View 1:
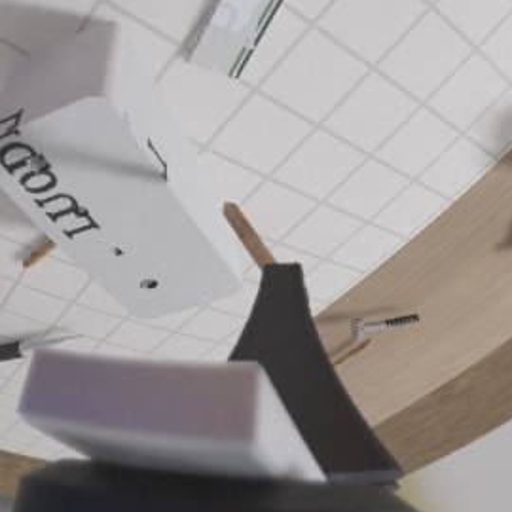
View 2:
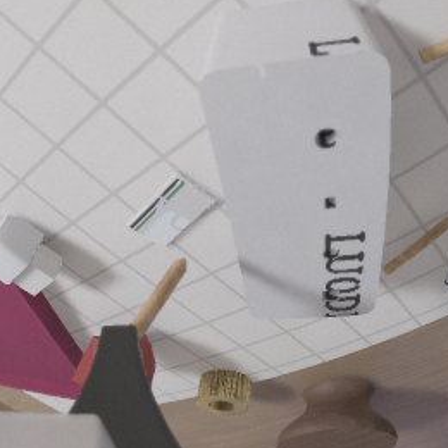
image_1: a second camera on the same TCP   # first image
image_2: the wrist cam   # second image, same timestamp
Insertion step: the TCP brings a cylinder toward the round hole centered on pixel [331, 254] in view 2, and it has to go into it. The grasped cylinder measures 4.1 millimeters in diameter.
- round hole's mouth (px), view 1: (80, 212)
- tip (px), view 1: (225, 203)
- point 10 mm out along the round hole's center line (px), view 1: (76, 241)
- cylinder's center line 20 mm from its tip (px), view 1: (264, 258)
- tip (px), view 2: (184, 259)
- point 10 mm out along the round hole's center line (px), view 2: (333, 284)
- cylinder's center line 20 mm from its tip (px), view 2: (144, 317)
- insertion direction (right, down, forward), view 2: [0.24, -0.59, 0.77]
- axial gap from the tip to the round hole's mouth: 6.3 mm
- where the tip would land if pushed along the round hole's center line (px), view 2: (188, 241)
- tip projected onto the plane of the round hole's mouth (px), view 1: (222, 185)
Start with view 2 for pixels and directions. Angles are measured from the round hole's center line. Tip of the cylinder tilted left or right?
Right
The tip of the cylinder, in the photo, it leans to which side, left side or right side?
right
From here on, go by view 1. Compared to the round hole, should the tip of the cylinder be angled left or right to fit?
Right.
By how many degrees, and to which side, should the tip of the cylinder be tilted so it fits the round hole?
17° to the right
